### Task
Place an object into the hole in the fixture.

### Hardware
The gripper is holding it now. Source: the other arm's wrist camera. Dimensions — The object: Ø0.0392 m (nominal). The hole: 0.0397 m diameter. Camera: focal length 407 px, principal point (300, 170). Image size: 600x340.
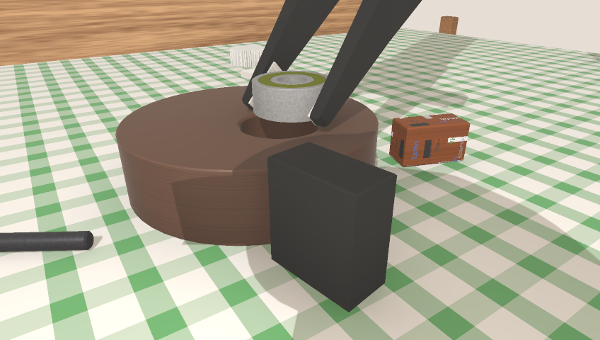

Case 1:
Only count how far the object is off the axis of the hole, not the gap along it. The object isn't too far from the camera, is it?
Yes, it is.

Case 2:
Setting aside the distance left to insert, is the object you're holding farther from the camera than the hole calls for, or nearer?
Farther

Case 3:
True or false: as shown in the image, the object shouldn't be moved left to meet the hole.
False
